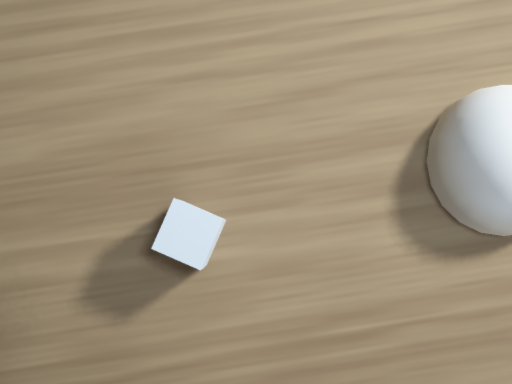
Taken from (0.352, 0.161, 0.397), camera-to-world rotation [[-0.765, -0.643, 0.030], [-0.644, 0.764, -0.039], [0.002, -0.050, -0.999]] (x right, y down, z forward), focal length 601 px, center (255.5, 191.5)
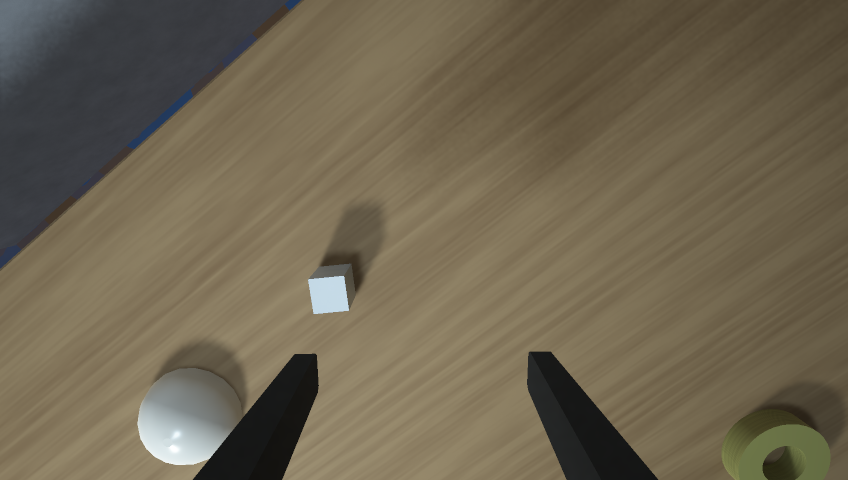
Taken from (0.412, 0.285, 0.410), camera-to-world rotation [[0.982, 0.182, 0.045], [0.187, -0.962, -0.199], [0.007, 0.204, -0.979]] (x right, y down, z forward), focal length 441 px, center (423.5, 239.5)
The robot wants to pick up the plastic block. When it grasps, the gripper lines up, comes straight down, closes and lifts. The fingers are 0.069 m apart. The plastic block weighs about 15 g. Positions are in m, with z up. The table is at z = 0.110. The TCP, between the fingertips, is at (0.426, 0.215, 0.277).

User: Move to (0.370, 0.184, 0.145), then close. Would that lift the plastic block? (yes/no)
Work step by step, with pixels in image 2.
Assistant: Open fingertips: (271, 296) and (381, 295)
Their height above the table: 0.035 m
Way in: clear.
Between the pads: nothing. They close 0.004 m short of it.
Answer: no

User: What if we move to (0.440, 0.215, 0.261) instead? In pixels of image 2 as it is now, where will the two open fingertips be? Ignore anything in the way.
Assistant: (366, 355) and (555, 354)

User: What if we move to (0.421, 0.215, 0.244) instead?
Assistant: (324, 328) and (496, 326)
